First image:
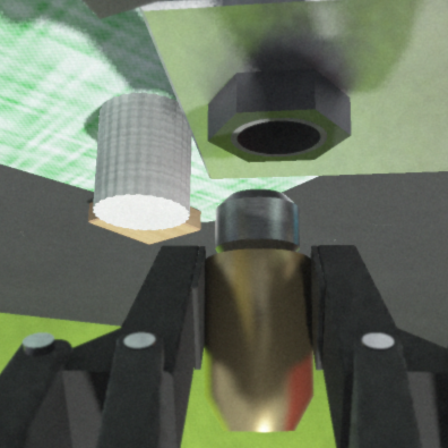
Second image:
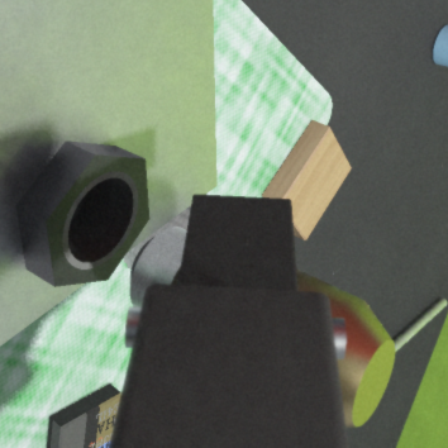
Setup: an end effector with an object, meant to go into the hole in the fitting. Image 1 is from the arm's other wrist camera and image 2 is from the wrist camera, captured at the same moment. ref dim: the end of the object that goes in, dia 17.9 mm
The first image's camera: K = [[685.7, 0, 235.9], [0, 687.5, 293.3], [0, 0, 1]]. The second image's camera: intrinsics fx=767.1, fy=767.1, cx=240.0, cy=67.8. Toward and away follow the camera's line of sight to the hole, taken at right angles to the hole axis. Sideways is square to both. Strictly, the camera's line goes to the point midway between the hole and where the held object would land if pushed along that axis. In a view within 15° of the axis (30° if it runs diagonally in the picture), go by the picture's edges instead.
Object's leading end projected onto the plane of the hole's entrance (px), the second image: (104, 239)
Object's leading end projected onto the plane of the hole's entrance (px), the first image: (256, 139)
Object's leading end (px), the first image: (257, 198)
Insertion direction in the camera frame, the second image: [-0.80, -0.26, 0.54]
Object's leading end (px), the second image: (152, 264)
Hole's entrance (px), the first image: (278, 138)
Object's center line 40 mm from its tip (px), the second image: (326, 357)
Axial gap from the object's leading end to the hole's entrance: 13 mm
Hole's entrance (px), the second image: (102, 220)
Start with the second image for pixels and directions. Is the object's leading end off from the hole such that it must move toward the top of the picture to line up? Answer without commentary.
Yes
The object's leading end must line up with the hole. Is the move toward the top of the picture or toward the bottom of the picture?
Up
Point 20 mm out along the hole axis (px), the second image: (175, 258)
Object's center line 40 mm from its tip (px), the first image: (258, 385)
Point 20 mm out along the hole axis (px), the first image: (279, 227)
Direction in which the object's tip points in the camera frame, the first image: [0.00, -0.98, 0.18]
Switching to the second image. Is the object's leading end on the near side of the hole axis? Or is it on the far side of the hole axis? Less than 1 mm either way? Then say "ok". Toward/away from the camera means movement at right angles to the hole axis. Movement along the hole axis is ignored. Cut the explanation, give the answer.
Far side
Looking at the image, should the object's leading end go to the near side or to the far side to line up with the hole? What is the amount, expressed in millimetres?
Near side, 4 mm
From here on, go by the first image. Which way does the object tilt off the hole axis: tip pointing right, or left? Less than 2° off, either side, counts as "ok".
ok
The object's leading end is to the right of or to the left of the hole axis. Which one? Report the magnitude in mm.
Left, 5 mm
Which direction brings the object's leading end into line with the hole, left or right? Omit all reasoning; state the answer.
Right
